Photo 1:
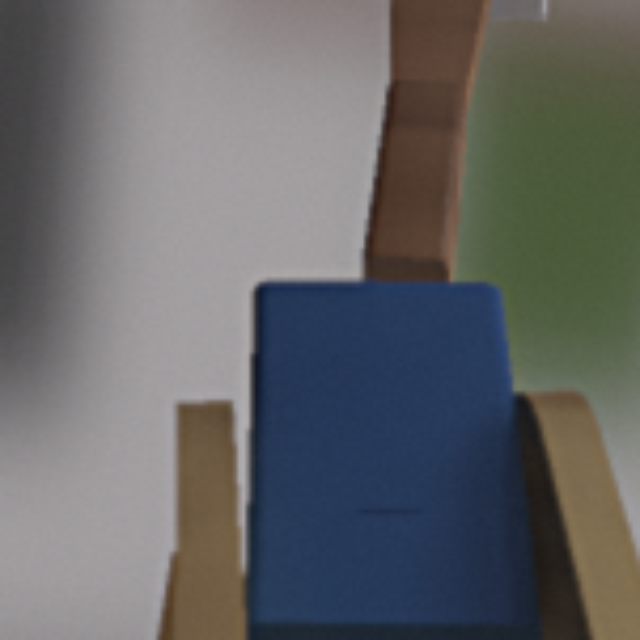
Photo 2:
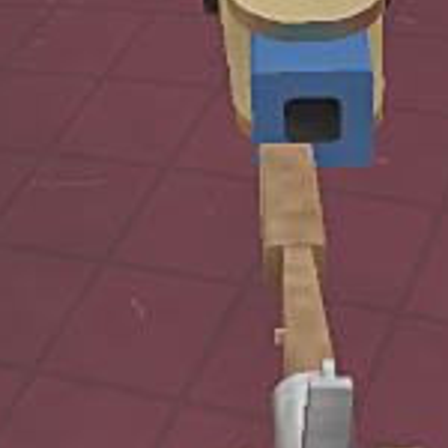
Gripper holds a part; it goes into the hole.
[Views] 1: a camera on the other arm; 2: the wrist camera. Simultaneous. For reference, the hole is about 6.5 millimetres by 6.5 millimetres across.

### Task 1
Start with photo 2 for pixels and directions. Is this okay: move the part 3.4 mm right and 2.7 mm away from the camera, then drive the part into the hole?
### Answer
No. Swing the part's rear end 2° left and 7° away from the camera, pivoting on its leading end. Roll it 3° counterclockwise, as seen from its rear end. Then make that move, and guide it straight in.
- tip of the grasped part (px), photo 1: (406, 289)
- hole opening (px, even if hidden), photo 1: (373, 371)
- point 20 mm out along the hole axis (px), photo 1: (362, 164)
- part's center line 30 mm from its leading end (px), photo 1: (436, 29)
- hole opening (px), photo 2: (312, 120)
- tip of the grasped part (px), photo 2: (284, 164)
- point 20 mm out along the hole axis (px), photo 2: (321, 236)
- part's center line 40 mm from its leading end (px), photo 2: (310, 420)
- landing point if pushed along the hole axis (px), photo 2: (281, 103)
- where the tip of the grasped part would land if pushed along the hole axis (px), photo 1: (414, 413)
